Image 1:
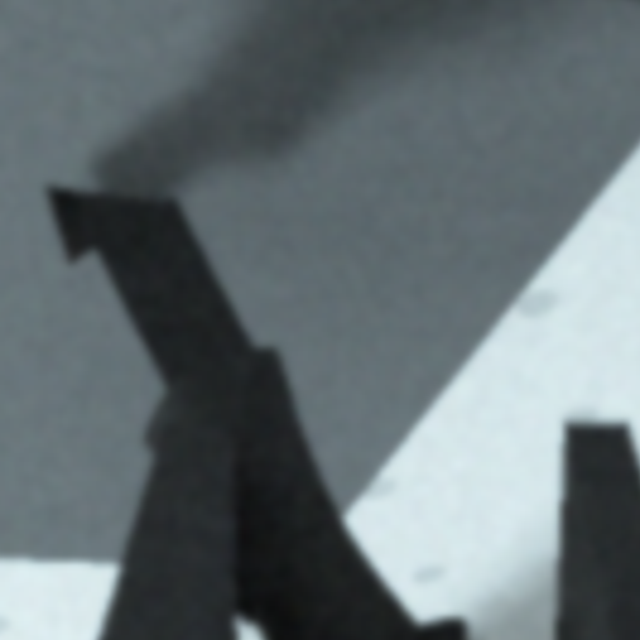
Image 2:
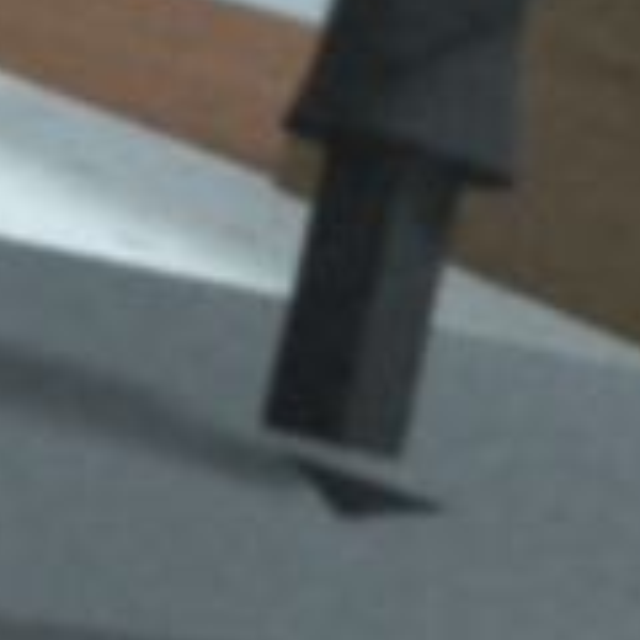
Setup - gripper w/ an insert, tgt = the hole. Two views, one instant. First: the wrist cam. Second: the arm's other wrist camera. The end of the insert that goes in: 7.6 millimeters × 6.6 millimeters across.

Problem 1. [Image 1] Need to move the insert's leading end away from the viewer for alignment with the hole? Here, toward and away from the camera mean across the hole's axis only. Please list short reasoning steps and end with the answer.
Image 1: tip at (121, 225), hole at (93, 218)
Image 2: tip at (333, 444), hole at (358, 491)
Let g be the gap along the axis, d the offset away from image 1's camera, and s the offset to the right in image 1
s ≈ 1.9 mm
In image 1 it looks 0.8 mm out along the axis: 0.77 g + 0.64 d - 0.01 s = 0.8
In image 2 it looks -1.9 mm across the axis (right is positive): 0.6 d - 0.8 s = -1.9
Solving: g = 1.6 mm, d = -0.6 mm
Final answer: Yes

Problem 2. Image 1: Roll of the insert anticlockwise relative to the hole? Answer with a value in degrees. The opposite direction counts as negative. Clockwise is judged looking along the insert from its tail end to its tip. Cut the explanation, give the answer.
10

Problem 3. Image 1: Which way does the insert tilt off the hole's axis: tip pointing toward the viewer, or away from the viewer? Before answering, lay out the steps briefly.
If it were straight, the insert would be seen about 51° from end-on
It's seen about 63° from end-on
Its tail end leans 63 - 51 = 12° away from the viewer, so its tip points toward the viewer
Final answer: Toward

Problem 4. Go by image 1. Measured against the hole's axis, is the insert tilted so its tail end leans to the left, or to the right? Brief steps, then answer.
Tip at (121, 225)
30 mm back along its center line: (307, 584)
If it were straight, that would be at (201, 584)
The difference has a component of 107.0 px to the right
At about 15.07 px/mm, that's 107.0 / 15.07 = 7.1 mm
Its tail end leans asin(7.1 / 30) = 14° that way, so its tip points to the left
Final answer: Right
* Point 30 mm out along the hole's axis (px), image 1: (168, 573)
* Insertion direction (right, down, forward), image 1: [-0.24, -0.87, 0.44]
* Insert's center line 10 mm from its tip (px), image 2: (377, 249)
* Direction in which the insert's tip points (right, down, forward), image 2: [-0.22, 0.93, -0.31]
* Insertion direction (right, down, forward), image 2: [-0.29, 0.96, -0.01]
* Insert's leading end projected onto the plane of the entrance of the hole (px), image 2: (323, 477)
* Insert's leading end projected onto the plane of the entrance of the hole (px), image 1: (117, 207)

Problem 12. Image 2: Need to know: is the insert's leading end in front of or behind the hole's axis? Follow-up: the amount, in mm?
0.6 mm behind

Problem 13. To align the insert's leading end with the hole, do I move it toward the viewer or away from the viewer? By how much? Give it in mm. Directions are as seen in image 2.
0.6 mm toward
